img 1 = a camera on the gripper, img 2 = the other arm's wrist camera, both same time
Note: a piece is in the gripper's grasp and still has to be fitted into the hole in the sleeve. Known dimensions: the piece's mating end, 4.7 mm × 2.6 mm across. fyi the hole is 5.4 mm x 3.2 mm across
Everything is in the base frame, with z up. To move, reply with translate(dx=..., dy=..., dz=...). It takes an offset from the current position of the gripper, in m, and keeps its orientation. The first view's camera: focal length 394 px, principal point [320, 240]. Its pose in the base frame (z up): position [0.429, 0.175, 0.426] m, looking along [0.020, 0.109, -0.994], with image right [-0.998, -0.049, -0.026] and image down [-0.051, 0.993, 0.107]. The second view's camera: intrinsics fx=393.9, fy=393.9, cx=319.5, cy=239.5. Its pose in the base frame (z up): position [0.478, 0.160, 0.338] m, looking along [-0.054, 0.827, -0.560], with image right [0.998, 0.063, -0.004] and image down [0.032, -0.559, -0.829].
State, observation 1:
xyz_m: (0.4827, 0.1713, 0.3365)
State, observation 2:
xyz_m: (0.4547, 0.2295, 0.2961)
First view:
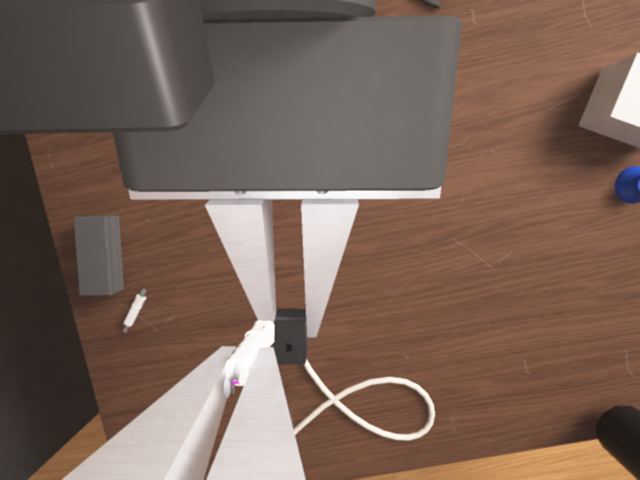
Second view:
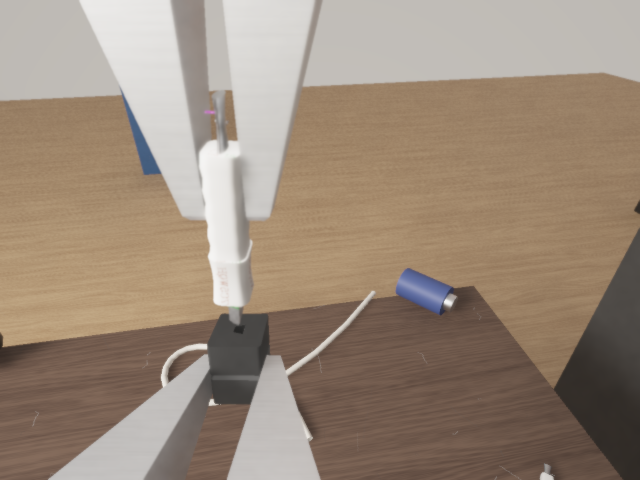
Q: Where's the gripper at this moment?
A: (0.4547, 0.2295, 0.2961)
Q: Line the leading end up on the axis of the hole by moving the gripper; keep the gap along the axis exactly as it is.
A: translate(dx=-0.0068, dy=0.0231, dz=-0.0053)
